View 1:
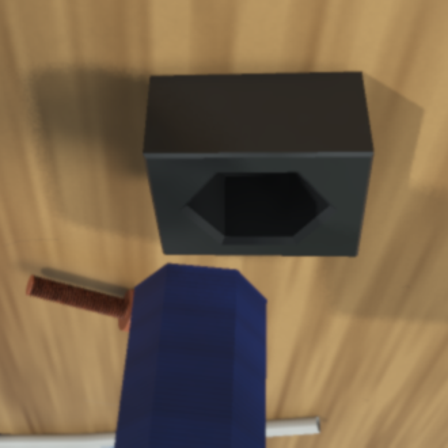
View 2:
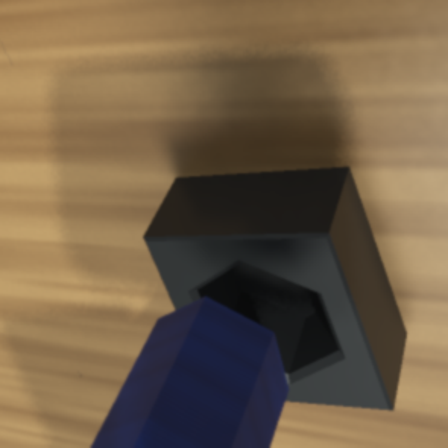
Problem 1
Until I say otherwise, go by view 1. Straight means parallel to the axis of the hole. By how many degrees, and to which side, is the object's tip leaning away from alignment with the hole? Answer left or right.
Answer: 2 degrees, right
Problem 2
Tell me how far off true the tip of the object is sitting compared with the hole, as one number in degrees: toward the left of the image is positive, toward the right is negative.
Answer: -2°
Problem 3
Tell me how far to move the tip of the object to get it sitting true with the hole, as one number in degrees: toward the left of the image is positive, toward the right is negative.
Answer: 2°
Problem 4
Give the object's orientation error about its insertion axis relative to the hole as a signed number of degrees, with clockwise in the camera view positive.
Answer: 6°
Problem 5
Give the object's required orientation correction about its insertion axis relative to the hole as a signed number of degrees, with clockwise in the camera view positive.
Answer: -6°
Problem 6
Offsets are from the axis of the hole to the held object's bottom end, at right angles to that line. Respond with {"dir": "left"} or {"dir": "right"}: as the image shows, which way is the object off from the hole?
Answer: {"dir": "left"}
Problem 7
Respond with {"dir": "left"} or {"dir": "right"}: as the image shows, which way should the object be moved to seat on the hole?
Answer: {"dir": "right"}
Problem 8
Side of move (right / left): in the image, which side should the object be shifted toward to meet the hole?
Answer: Right
